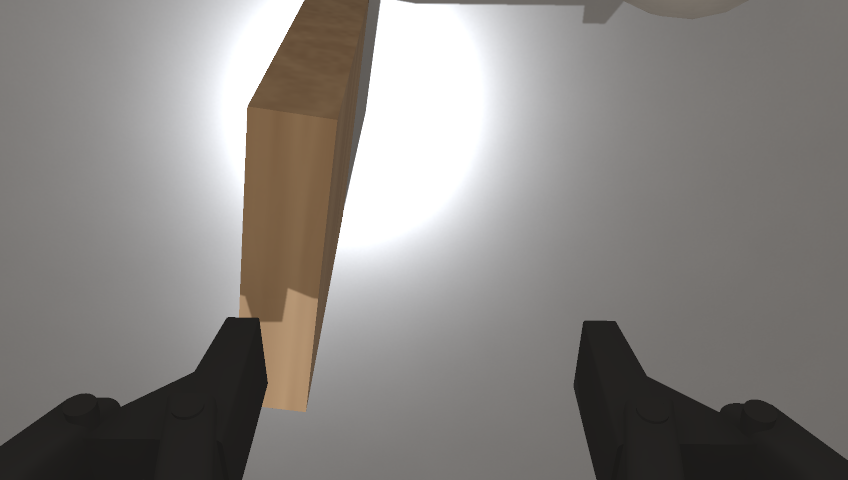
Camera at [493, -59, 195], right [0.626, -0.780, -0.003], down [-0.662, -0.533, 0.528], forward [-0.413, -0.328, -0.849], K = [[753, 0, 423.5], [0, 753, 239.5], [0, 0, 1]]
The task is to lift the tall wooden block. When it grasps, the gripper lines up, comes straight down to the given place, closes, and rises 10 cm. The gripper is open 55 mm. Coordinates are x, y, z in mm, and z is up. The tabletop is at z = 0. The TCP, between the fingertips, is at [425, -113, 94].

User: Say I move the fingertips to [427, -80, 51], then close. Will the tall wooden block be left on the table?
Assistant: No

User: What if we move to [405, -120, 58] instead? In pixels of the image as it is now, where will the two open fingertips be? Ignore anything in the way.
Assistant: [271, 316] and [510, 318]

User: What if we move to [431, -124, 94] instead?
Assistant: [337, 361] and [649, 364]

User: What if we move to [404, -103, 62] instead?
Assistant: [202, 293] and [454, 296]

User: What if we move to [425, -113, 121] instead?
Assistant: [229, 475] and [610, 479]
